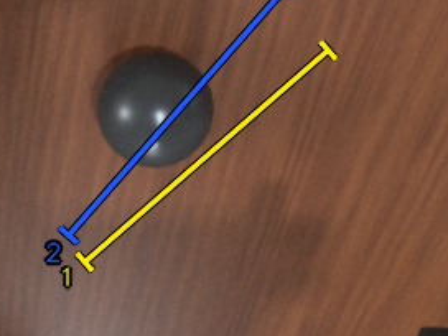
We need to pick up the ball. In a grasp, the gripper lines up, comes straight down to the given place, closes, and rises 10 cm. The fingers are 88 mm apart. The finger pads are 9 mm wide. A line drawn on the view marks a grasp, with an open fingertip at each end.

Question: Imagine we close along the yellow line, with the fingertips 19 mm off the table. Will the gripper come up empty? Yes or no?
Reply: Yes
